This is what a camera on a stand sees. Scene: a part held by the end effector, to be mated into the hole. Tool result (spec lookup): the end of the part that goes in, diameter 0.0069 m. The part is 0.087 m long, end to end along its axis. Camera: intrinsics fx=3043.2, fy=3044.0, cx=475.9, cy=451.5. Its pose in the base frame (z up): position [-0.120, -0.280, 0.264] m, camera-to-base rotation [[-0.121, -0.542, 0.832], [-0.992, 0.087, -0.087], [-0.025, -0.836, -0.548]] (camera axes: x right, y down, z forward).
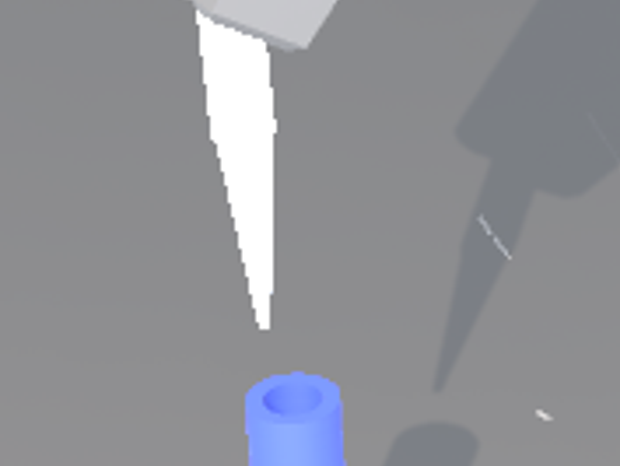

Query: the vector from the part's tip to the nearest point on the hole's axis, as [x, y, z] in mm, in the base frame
[-1.4, -2.9, 0.0]
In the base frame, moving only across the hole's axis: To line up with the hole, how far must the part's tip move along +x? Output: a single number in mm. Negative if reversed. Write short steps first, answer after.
Move right ≈ 2.9 mm, along [-0.03, -1.00, 0.00]
Move to the far side ≈ -1.3 mm, along [1.00, -0.03, 0.00]
x: 2.9 × -0.03 + -1.3 × 1.0 = -1.4 mm
Answer: -1.4
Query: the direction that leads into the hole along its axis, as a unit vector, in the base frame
[0.00, 0.00, -1.00]
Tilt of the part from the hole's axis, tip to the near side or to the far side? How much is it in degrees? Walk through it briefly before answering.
Tip at [265, 327]
30 mm back along its center line: [240, 108]
If it were straight, that would be at [249, 118]
The difference has a component of 11.0 px to the far side
At about 3.67 px/mm, that's 11.0 / 3.67 = 3.0 mm
Its top leans asin(3.0 / 30) = 6° that way, so its tip points to the near side
Answer: near side, 6°
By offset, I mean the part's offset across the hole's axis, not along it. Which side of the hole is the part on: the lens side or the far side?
the far side
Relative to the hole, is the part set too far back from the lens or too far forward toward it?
Too far back from the lens, 1.3 mm.
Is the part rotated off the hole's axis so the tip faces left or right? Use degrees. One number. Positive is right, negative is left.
2
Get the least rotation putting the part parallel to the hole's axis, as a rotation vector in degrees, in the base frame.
[2, -6, 0]
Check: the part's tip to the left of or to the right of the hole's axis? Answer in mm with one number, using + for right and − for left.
-2.9
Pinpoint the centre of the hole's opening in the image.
[292, 398]
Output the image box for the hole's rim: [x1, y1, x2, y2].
[262, 382, 323, 415]
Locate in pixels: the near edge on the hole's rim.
[294, 415]
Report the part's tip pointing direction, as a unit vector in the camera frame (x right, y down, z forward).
[0.07, 0.88, 0.46]
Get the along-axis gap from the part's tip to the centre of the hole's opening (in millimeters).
10.3 mm
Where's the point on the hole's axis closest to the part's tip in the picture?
[288, 331]
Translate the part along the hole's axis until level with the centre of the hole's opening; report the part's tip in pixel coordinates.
[269, 395]
